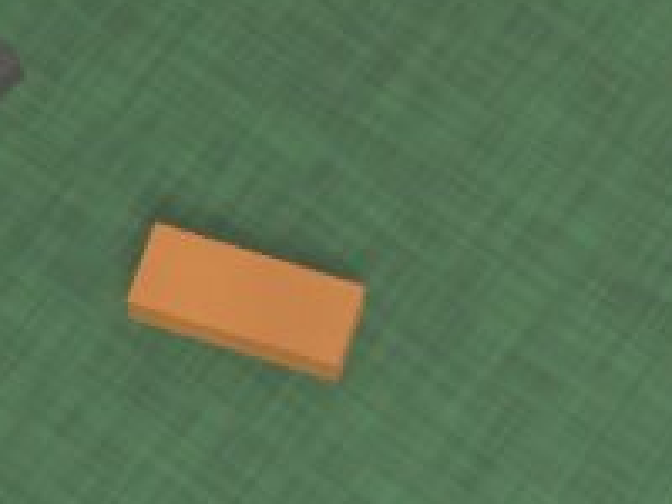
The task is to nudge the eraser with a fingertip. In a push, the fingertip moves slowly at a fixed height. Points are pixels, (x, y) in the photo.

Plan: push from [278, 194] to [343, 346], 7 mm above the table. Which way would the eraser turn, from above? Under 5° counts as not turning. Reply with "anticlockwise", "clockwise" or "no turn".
clockwise
